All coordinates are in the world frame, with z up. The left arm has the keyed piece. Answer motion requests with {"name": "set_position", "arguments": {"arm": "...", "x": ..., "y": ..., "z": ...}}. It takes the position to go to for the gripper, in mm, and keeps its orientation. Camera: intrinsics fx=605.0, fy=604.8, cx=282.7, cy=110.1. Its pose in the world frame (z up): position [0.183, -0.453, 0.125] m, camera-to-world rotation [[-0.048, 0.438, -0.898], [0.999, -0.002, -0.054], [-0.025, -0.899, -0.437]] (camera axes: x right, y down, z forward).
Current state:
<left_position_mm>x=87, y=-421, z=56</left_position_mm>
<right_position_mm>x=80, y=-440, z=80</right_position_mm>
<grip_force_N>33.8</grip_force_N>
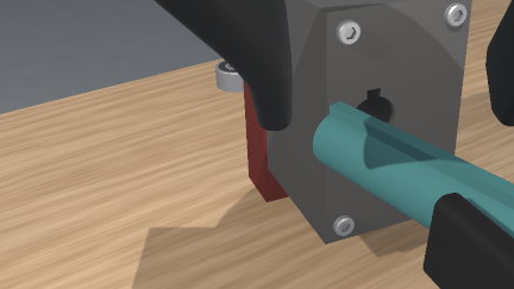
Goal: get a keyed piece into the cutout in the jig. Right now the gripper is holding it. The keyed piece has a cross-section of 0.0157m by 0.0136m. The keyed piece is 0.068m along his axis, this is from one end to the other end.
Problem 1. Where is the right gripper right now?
x=80, y=-440, z=80
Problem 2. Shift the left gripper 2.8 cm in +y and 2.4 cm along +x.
{"name": "set_position", "arguments": {"arm": "left", "x": 111, "y": -393, "z": 56}}
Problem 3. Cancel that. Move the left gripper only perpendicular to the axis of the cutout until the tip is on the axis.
{"name": "set_position", "arguments": {"arm": "left", "x": 80, "y": -405, "z": 51}}
